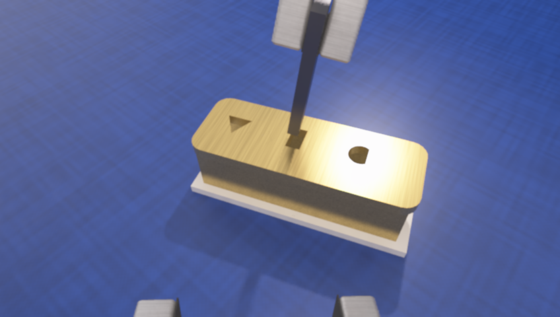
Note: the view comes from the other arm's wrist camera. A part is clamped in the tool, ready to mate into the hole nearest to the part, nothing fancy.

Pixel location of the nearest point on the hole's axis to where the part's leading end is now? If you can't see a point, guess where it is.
(296, 127)
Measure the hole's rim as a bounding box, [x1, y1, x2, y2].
[285, 127, 307, 149]
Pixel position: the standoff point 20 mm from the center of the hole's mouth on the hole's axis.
(297, 111)
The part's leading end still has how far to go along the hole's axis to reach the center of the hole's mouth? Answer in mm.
8.3 mm
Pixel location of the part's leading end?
(295, 126)
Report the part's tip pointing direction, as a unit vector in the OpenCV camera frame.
[-0.10, 0.56, 0.82]
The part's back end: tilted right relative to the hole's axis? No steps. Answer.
yes
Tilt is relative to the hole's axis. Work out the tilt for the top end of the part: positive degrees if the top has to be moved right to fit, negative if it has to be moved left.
-7°
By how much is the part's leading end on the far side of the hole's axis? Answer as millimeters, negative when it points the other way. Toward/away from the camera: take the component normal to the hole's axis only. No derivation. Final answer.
1.0
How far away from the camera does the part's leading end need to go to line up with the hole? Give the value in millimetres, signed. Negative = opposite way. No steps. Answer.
-1.0
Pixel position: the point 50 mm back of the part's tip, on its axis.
(311, 51)
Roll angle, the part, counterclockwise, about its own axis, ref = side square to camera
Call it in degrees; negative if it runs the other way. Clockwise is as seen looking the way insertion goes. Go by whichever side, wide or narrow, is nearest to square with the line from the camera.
-5
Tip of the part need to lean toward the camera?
Yes
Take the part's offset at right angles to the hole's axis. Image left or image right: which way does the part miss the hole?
Image left
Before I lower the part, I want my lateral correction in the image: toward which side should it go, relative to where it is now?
The right.
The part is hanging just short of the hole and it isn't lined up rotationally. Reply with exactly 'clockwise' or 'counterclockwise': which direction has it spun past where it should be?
counterclockwise
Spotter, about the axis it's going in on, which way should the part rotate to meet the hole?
Clockwise
